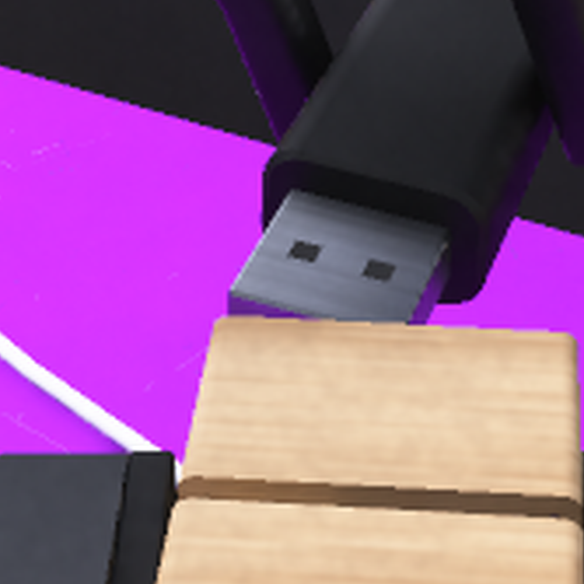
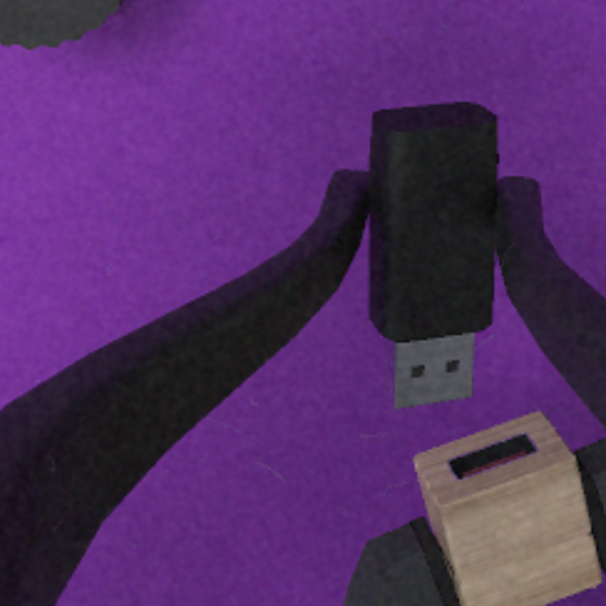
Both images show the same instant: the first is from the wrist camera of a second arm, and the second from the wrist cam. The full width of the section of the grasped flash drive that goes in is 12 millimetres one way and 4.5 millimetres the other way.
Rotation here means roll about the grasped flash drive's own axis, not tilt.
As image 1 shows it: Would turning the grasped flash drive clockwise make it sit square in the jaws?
No

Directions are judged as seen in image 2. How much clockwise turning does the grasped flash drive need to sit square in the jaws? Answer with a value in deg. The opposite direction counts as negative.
24

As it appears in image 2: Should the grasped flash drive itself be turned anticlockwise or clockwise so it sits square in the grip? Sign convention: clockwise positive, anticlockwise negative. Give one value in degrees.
24

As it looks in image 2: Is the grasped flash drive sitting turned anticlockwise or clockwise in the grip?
Anticlockwise
